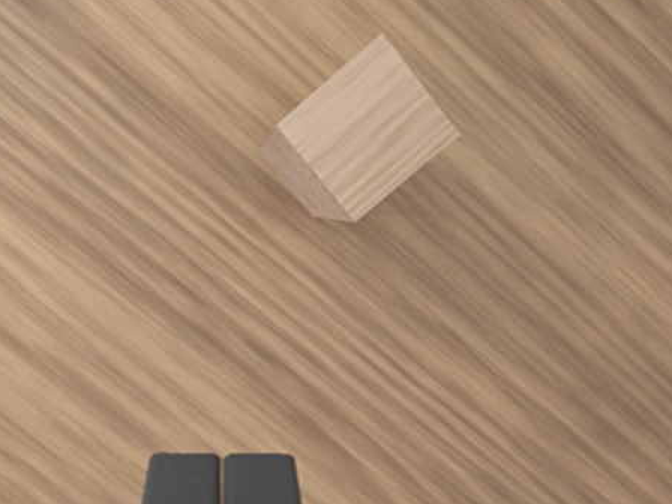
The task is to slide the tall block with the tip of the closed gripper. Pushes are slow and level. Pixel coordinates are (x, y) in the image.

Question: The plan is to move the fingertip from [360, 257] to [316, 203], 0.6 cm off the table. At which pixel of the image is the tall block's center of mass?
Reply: [340, 144]

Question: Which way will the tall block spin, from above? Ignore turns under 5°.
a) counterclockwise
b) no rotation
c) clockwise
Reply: c
